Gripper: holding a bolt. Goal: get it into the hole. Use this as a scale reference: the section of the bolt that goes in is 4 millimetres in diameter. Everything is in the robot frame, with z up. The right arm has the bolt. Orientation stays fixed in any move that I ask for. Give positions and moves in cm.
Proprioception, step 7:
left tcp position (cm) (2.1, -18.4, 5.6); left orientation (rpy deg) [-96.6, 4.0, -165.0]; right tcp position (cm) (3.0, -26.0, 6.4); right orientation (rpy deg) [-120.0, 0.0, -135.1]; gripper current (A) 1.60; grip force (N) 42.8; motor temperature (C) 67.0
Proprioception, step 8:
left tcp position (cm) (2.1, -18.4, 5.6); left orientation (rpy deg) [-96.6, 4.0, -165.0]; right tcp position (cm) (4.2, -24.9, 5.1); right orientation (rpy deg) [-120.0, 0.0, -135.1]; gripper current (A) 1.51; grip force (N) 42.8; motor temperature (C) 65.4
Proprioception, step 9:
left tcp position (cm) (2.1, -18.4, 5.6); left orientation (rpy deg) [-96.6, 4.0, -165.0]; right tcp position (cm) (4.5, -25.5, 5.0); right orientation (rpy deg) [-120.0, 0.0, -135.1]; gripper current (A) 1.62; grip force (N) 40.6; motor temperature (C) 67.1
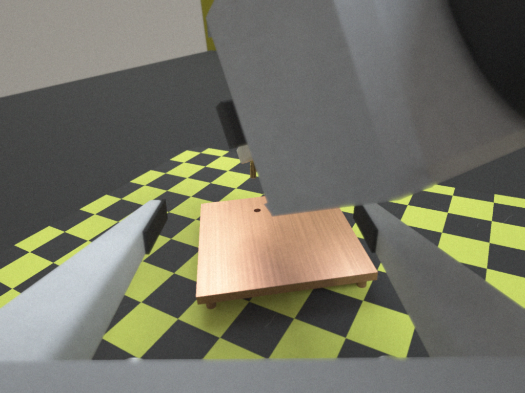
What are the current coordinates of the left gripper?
(2.1, -18.4, 5.6)
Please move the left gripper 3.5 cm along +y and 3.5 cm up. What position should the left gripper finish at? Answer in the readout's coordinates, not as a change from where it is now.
(2.1, -14.9, 9.1)
